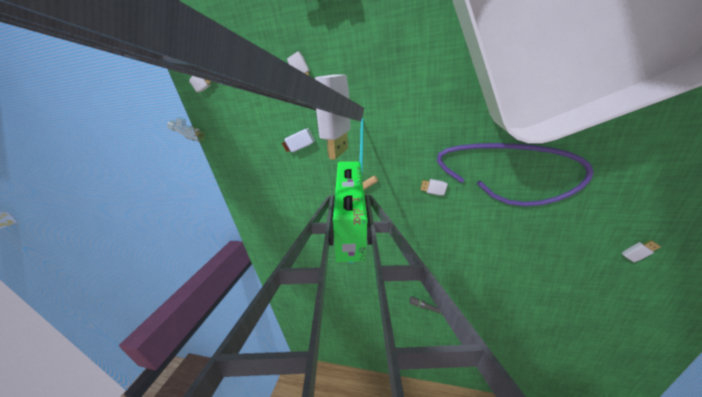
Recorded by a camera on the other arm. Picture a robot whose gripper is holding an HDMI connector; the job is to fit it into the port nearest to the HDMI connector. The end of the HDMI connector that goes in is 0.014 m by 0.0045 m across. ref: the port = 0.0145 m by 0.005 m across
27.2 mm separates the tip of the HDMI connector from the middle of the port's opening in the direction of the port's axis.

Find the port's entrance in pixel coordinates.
[348, 202]
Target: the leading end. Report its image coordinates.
[337, 153]
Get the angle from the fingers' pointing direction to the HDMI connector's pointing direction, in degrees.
68.3°
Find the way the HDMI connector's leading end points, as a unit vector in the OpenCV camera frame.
[0.03, 0.87, 0.49]
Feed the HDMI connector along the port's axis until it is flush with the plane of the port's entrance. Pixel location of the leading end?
[339, 205]
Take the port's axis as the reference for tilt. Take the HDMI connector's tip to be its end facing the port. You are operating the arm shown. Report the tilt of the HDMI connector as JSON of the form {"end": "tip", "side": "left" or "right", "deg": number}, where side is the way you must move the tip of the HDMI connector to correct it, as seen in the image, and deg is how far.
{"end": "tip", "side": "left", "deg": 1.9}
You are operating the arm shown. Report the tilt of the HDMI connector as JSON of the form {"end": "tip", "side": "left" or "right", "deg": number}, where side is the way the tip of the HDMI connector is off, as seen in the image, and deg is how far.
{"end": "tip", "side": "right", "deg": 1.9}
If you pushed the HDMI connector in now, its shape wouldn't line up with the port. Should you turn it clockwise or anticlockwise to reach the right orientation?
Turn it anticlockwise.
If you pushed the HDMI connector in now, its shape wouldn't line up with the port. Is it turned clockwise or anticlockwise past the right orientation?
It's turned clockwise past it.
